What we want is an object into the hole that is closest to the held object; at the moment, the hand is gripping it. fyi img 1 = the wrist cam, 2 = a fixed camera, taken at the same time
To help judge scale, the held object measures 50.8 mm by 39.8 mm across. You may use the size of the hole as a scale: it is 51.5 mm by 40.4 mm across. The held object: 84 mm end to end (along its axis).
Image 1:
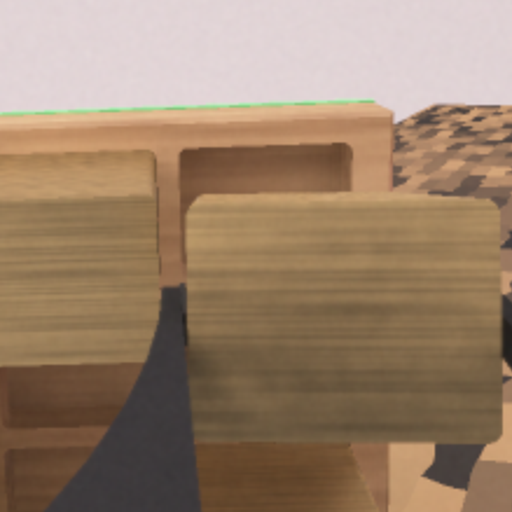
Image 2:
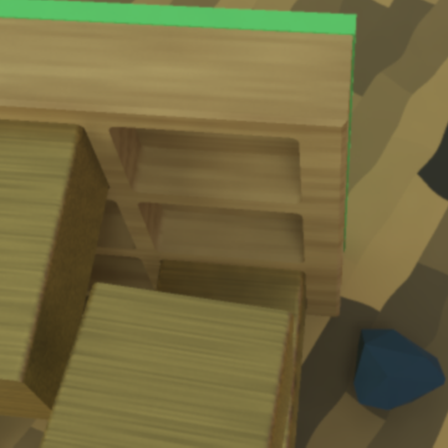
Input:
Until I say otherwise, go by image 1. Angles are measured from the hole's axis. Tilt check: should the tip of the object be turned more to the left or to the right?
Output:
left

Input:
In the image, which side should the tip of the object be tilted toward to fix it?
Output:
Left

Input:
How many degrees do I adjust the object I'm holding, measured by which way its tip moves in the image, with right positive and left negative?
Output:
-3.8°

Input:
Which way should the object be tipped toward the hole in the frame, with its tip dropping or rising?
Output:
rising

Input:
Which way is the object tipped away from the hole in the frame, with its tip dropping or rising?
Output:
dropping

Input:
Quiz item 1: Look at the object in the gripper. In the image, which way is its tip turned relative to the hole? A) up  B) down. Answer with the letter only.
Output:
B

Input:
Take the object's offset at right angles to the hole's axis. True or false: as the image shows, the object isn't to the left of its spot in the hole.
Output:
True

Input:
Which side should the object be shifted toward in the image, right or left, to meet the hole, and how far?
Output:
Left, 2.4 mm

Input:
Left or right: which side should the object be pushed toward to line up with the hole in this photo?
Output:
left

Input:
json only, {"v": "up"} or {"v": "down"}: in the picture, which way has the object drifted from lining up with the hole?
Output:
{"v": "down"}

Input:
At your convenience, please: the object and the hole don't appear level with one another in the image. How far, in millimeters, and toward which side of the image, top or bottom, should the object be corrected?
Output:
Toward the top, 5.3 mm

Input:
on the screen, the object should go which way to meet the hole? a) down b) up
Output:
b
